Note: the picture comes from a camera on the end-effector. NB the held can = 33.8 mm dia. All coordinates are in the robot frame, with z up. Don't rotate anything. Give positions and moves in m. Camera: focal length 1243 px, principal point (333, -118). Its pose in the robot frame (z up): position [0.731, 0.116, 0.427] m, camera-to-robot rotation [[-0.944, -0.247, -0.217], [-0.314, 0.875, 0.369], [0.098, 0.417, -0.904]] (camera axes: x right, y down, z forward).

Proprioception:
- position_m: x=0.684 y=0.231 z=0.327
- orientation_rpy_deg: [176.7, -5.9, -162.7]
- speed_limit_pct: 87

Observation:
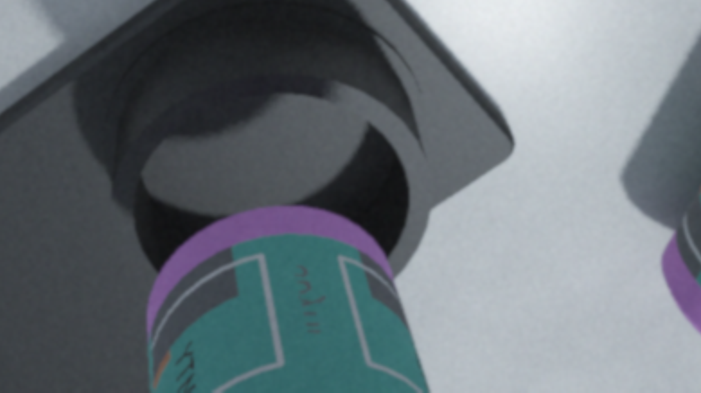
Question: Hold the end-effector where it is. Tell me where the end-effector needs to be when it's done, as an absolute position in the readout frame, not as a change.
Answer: x=0.684 y=0.231 z=0.327

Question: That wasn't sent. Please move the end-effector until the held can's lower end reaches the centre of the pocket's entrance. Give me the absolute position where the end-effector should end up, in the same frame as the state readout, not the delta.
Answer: x=0.683 y=0.231 z=0.308
